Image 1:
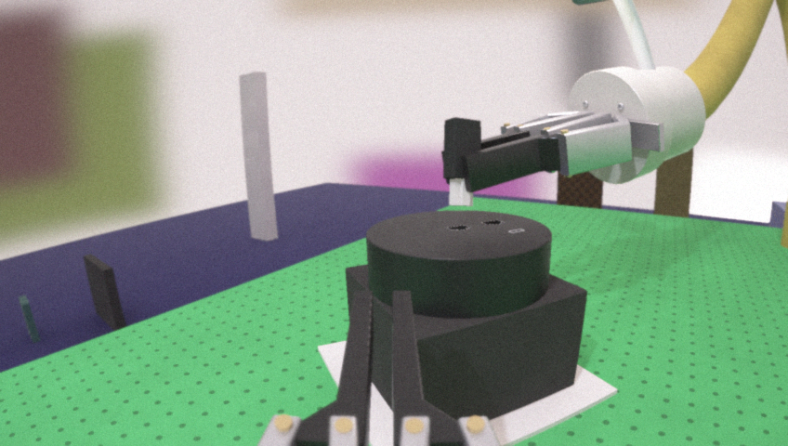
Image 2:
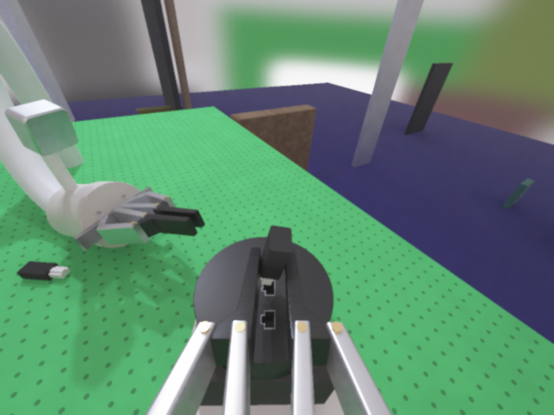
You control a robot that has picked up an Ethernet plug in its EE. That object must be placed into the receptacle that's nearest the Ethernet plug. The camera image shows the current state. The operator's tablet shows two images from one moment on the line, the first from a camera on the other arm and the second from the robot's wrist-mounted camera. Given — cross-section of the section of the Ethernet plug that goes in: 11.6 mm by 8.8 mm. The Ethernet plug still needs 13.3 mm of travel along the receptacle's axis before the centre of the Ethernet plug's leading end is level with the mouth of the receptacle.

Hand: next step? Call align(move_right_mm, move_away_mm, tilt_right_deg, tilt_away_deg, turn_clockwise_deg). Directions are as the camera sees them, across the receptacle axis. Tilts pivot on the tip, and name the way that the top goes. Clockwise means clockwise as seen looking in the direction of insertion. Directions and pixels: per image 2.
align(3.0, 0.1, -9, 8, -1)
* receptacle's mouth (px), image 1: (458, 227)
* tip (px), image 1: (460, 205)
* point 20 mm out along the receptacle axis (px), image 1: (458, 193)
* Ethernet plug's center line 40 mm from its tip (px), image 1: (462, 135)
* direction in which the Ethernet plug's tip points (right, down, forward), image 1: [-0.03, 1.00, 0.02]
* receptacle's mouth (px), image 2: (269, 287)
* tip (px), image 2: (266, 277)
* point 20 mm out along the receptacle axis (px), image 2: (270, 271)
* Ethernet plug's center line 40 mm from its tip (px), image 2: (277, 246)
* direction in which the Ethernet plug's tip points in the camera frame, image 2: [-0.21, 0.68, 0.70]
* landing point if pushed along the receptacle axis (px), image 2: (266, 287)
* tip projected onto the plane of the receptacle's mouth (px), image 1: (461, 228)
